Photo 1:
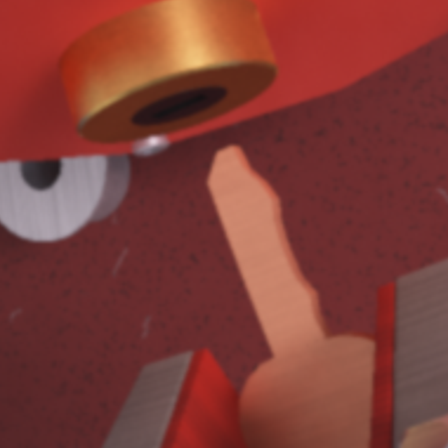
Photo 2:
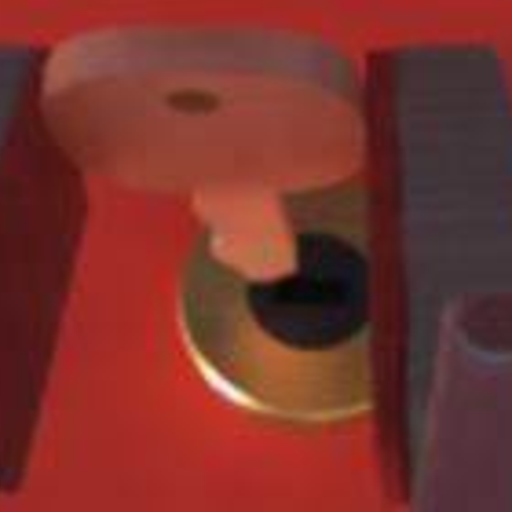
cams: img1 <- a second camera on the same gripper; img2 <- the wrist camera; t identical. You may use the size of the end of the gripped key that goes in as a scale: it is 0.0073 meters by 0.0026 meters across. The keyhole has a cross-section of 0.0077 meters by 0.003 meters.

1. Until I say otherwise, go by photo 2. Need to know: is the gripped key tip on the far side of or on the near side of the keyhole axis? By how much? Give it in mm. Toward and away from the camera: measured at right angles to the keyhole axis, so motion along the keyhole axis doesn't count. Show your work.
Photo 2: tip at [260, 266], keyhole at [311, 290]
Photo 1: tip at [228, 149], keyhole at [179, 106]
Let g be the gap along the axis, d the offset away from photo 2's camera, and s the offset to the right in photo 2
s ≈ -4.3 mm
In photo 2 it looks 3.2 mm out along the axis: 0.29 g + 0.95 d + 0.05 s = 3.2
In photo 1 it looks 7.1 mm out along the axis: 0.97 g + 0.2 d + 0.15 s = 7.1
Solving: g = 7.7 mm, d = 1.2 mm
Answer: Far side, 1.2 mm
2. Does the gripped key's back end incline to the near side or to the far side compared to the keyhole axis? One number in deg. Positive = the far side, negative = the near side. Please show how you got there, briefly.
Tip at [260, 266]
30 mm back along its center line: [221, 155]
If it were straight, that would be at [228, 152]
The difference has a component of 1.8 px to the near side
At about 11.46 px/mm, that's 1.8 / 11.46 = 0.2 mm
Its back end leans asin(0.2 / 30) = 0° that way
Answer: 0
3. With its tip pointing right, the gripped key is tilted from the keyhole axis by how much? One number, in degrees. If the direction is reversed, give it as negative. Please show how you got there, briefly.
Tip at [260, 266]
30 mm back along its center line: [221, 155]
If it were straight, that would be at [228, 152]
The difference has a component of 7.8 px left
At about 12.77 px/mm, that's 7.8 / 12.77 = 0.6 mm
Its back end leans asin(0.6 / 30) = 1° that way, so its tip points right
Answer: 1
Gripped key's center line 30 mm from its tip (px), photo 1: [316, 375]
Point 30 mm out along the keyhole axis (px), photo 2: [292, 189]
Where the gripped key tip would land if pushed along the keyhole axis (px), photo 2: [267, 288]
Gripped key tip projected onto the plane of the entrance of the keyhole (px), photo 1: [209, 93]
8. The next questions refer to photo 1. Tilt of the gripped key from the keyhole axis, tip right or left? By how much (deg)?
Left, 1 degree
